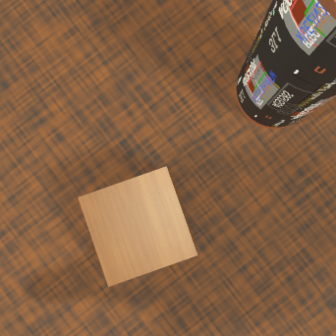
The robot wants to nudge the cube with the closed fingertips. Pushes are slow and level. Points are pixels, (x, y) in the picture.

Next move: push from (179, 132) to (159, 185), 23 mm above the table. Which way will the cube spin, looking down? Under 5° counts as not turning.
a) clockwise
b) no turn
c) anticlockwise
b

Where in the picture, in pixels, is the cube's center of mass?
(143, 222)

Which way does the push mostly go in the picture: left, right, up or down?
down
